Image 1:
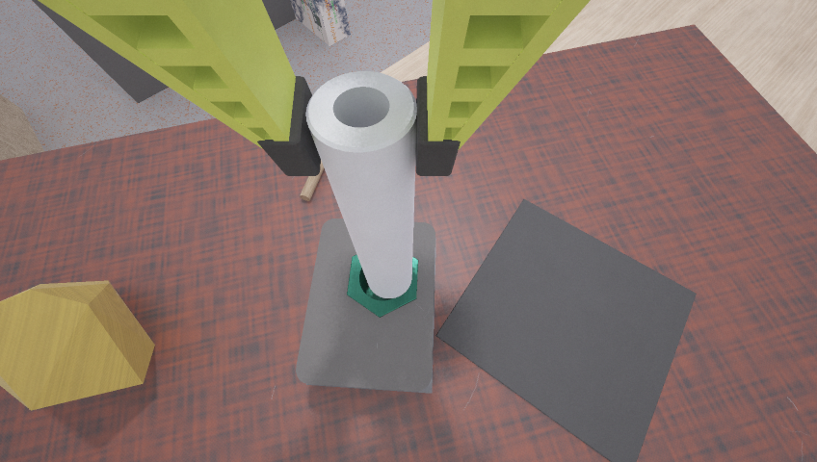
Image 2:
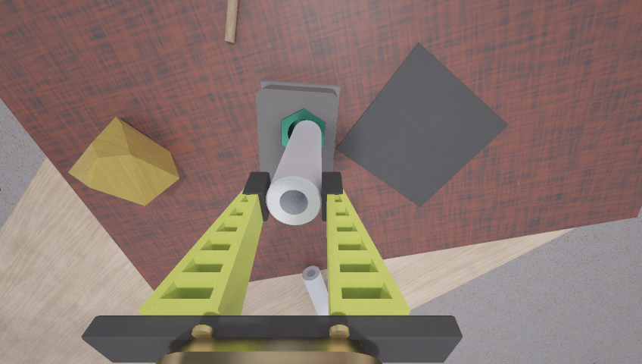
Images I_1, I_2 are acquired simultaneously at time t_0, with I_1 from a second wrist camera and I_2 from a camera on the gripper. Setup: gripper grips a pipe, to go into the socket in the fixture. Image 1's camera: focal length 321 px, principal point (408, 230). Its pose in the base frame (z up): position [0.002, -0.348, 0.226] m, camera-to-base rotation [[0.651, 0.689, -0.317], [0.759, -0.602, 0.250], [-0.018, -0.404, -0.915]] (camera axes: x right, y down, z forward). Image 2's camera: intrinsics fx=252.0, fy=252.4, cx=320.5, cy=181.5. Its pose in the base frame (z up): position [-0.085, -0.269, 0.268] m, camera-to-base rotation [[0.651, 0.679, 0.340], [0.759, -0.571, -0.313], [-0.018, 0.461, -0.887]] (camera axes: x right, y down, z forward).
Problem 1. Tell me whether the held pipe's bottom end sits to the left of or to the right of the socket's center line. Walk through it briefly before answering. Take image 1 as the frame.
Tip at (389, 276), socket at (383, 276)
Gap along the axis ≈ 0.8 mm
Pushed straight in, it lands at (389, 276)
Its miss has a component of 6.2 px to the right
Scale that way ≈ 1.74 px/mm
Offset = 6.2 / 1.74 = 3.6 mm
Answer: right
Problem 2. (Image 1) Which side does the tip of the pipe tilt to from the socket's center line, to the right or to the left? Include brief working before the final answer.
Tip at (389, 276)
50 mm back along its center line: (383, 240)
If it were straight, that would be at (381, 244)
The difference has a component of 3.6 px to the right
At about 2.32 px/mm, that's 3.6 / 2.32 = 1.6 mm
Its back end leans asin(1.6 / 50) = 2° that way, so its tip points to the left
Answer: left
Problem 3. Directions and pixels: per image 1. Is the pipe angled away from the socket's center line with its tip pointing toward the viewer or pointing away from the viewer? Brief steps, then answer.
Tip at (389, 276)
50 mm back along its center line: (383, 240)
If it were straight, that would be at (381, 244)
The difference has a component of 4.0 px away from the viewer
At about 2.13 px/mm, that's 4.0 / 2.13 = 1.9 mm
Its back end leans asin(1.9 / 50) = 2° that way, so its tip points toward the viewer
Answer: toward
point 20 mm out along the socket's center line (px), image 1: (379, 266)
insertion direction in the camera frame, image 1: [0.02, 0.40, 0.91]
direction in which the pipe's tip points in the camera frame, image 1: [0.00, 0.44, 0.90]
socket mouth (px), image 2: (303, 134)
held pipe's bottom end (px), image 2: (307, 134)
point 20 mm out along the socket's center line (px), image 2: (301, 141)
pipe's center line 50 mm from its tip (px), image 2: (303, 152)
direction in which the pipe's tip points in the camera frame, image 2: [0.00, -0.42, 0.91]
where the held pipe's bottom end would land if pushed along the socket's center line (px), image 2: (307, 134)
